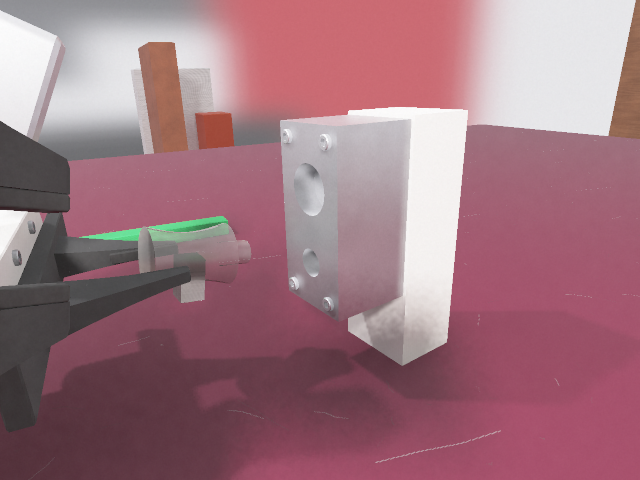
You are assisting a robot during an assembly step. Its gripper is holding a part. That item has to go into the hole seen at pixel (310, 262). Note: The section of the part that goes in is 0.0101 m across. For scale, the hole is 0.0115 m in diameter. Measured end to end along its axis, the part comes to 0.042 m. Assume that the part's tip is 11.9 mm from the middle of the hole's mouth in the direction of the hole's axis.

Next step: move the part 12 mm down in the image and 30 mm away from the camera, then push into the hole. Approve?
Not yet. That move goes the wrong way. Swing the part's back end 9 deg down in the image and 2 deg away from the camera, pivoting on its tip. Move the part 12 mm down in the image and 30 mm toward the camera. Then slide it straight in.
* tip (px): [246, 251]
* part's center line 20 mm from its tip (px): [201, 255]
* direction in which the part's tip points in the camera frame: [0.82, -0.07, 0.57]
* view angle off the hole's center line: 59 deg
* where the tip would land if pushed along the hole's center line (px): [270, 245]
